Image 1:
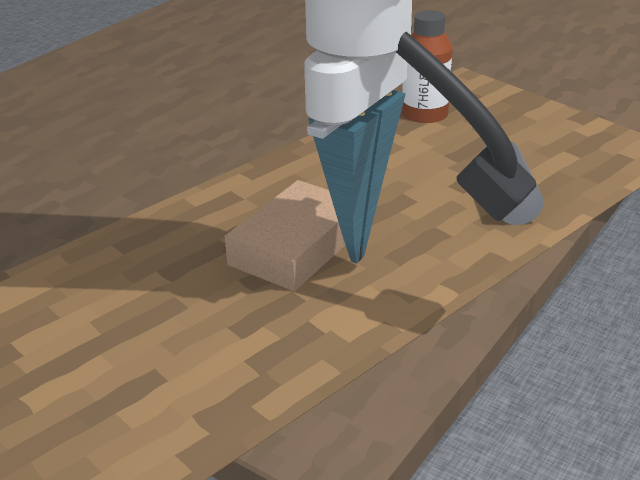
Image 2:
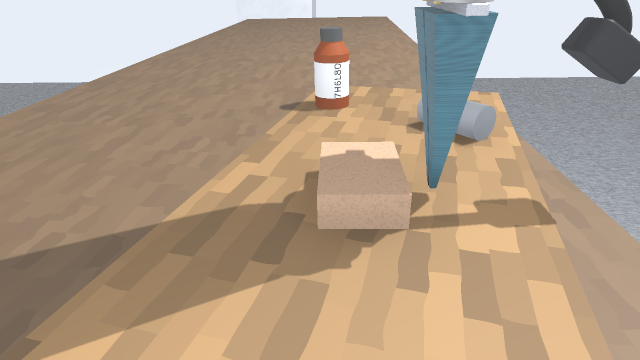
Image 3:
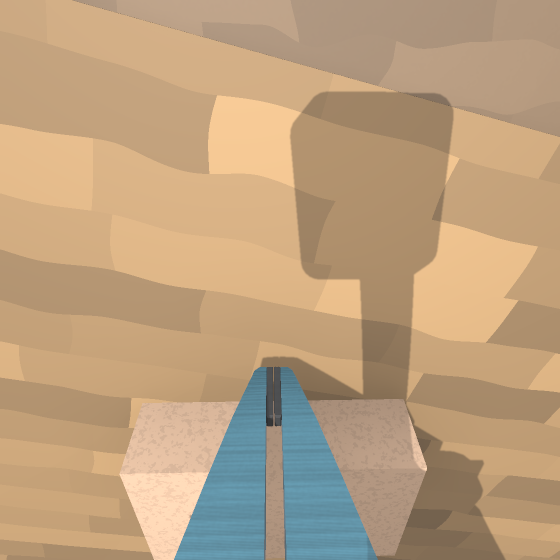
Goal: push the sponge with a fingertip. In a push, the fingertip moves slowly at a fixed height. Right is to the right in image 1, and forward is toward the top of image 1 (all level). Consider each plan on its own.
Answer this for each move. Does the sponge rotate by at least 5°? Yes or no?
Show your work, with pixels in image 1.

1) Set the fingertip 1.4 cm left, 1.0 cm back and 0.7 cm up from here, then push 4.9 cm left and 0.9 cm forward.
Center of mass: [296, 232]
Path: [338, 260] to [271, 254]
Looking along the push, its line passes 3.4 cm left of the center of mass.
Pushing on the left turns it clockwise.
Answer: Yes

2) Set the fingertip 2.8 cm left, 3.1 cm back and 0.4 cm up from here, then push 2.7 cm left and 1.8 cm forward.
Center of mass: [296, 232]
Path: [320, 281] to [282, 267]
Looking along the push, its line passes 4.1 cm left of the center of mass.
Pushing on the left turns it clockwise.
Answer: Yes

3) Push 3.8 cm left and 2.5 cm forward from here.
Center of mass: [296, 232]
Path: [357, 260] to [306, 241]
The line of the push goes through the center of mass.
That leaves almost no lever to turn it.
Answer: No
